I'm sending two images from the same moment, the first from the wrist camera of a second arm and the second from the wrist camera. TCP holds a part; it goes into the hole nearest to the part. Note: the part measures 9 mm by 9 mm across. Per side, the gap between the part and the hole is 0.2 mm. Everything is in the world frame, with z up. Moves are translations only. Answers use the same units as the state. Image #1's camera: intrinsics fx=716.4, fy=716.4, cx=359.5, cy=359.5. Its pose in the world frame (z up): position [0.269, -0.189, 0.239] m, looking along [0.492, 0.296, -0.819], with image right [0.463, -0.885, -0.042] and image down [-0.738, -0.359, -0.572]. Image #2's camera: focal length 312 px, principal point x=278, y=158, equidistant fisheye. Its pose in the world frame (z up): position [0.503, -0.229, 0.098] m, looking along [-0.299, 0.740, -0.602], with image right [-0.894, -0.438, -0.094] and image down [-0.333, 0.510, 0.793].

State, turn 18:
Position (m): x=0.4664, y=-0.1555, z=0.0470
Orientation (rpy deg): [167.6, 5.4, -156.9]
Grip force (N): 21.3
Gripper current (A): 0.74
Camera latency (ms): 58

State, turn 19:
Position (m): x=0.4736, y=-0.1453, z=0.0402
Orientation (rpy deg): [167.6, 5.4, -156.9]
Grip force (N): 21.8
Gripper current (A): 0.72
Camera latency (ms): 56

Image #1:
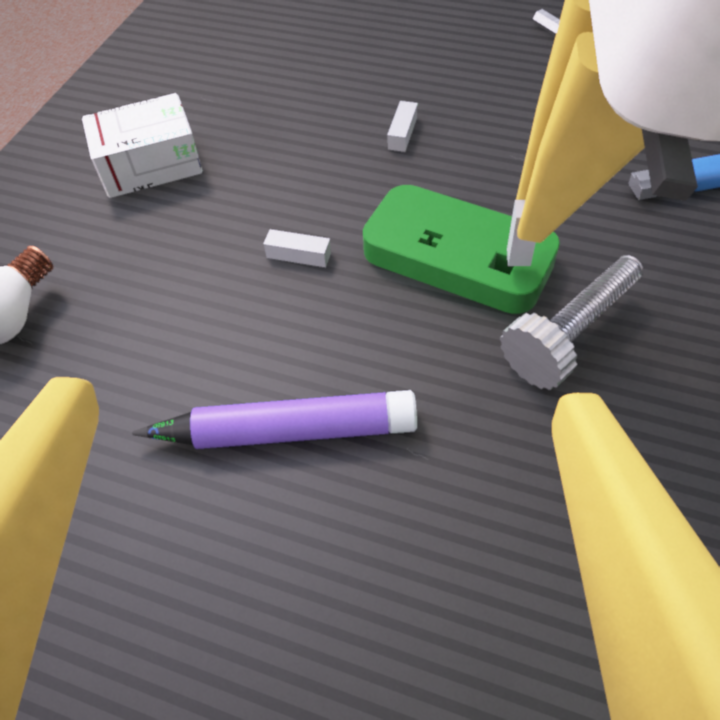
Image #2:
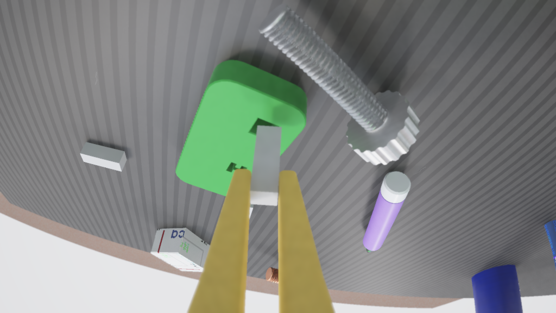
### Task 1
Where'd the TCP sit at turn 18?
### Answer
x=0.4664, y=-0.1555, z=0.0470
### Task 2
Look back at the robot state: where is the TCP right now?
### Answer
x=0.4736, y=-0.1453, z=0.0402
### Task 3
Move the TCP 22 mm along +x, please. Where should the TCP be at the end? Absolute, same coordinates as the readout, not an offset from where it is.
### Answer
x=0.4956, y=-0.1453, z=0.0402
